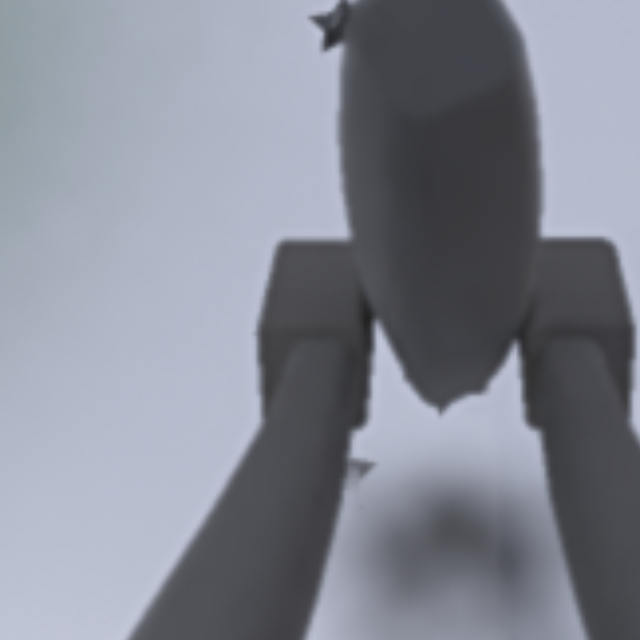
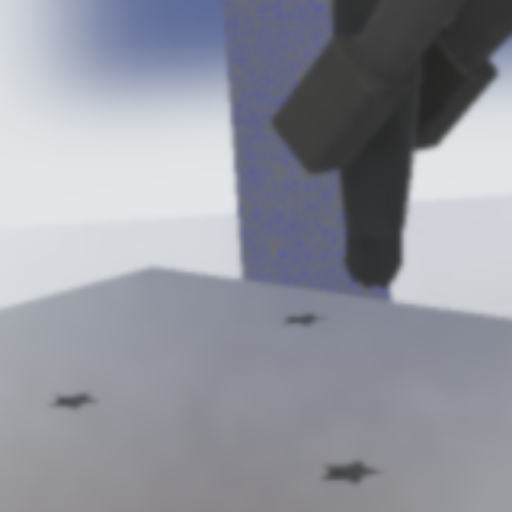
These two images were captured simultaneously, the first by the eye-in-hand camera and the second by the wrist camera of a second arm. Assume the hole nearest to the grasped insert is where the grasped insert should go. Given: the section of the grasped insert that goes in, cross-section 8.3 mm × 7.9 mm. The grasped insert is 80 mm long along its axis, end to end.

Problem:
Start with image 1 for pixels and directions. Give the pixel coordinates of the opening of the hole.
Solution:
(336, 475)
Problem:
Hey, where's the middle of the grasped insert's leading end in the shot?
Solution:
(447, 379)
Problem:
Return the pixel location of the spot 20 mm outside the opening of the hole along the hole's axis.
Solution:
(320, 430)
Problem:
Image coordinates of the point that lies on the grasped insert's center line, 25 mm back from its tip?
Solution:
(445, 315)
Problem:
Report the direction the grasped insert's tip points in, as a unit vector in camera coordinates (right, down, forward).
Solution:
[0.02, 0.24, 0.97]
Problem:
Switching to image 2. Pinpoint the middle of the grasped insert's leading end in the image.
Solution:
(374, 283)
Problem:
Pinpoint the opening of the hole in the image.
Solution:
(348, 472)
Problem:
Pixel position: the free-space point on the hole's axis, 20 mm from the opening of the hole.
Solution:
(341, 332)
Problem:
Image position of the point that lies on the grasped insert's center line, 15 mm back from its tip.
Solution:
(376, 179)
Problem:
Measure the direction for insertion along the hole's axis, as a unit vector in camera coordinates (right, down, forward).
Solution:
[0.07, 0.99, 0.16]
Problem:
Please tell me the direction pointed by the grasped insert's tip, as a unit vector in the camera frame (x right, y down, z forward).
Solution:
[0.00, 0.98, 0.21]
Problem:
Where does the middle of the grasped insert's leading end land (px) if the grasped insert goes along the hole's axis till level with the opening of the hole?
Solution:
(381, 438)
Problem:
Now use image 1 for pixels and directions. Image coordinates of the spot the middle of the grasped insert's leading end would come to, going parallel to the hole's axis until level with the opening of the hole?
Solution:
(450, 438)
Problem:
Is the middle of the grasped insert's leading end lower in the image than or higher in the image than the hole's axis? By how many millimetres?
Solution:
4.3 mm higher
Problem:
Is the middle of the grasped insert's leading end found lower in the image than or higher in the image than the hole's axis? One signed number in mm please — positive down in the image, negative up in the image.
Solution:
-4.3
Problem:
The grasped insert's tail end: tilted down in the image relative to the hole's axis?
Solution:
yes
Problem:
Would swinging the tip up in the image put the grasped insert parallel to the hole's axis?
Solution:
no
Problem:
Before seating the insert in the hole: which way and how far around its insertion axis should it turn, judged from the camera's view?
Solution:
clockwise 26°
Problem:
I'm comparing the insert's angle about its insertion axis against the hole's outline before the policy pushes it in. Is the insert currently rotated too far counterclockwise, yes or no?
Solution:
Yes.
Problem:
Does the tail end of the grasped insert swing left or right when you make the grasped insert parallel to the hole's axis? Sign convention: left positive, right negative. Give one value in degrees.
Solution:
0
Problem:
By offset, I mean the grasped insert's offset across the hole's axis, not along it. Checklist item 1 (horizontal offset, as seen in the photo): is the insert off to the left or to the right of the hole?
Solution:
Right
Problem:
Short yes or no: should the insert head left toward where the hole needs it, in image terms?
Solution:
Yes
